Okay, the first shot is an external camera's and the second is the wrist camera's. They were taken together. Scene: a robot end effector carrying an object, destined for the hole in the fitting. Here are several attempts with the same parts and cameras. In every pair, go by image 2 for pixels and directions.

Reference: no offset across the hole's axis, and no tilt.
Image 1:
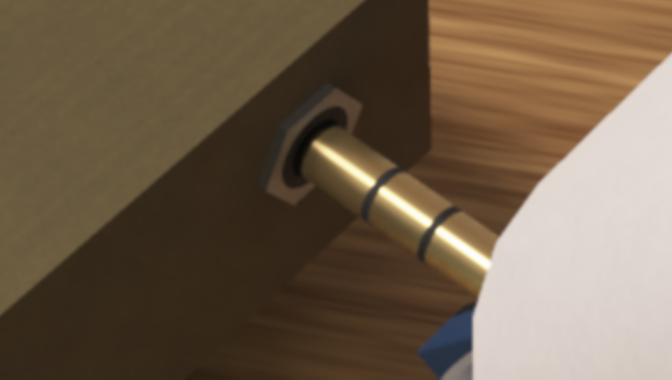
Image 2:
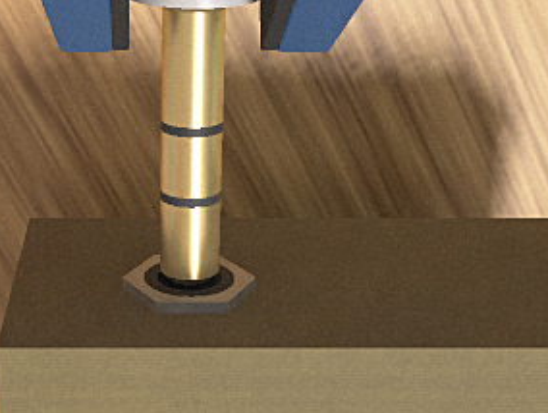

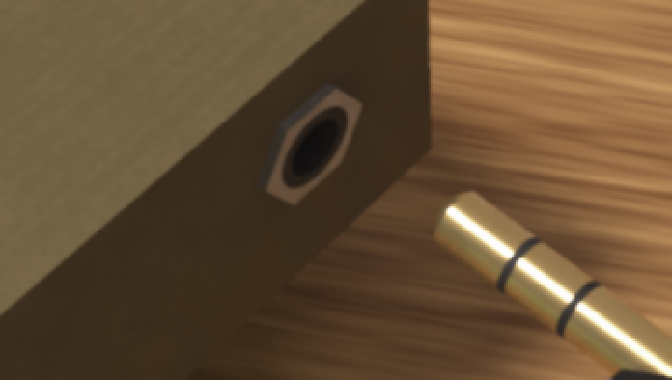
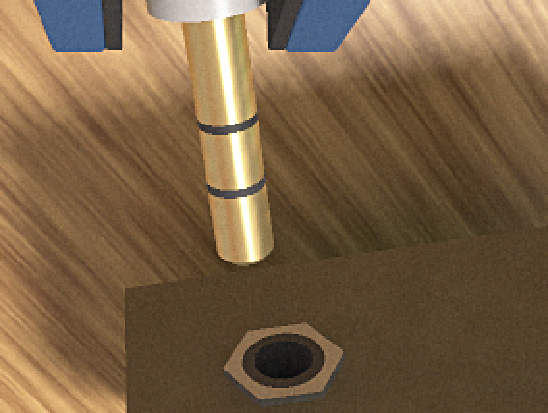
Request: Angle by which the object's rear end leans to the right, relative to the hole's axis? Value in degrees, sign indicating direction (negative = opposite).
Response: 0

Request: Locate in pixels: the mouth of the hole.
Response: (283, 359)

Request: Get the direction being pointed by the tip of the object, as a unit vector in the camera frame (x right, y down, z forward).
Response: [0.17, 0.88, 0.45]

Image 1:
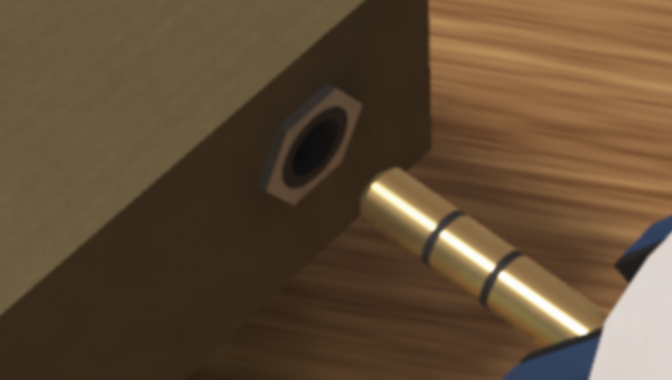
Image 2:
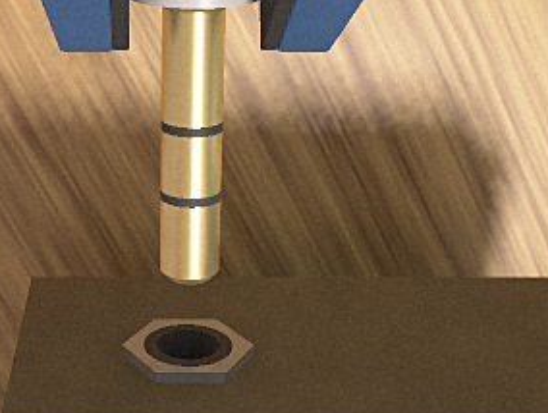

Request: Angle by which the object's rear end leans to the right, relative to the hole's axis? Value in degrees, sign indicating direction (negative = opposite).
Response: 0

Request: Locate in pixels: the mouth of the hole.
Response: (188, 344)

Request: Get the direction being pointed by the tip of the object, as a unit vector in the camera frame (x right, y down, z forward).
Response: [0.00, 0.95, 0.32]
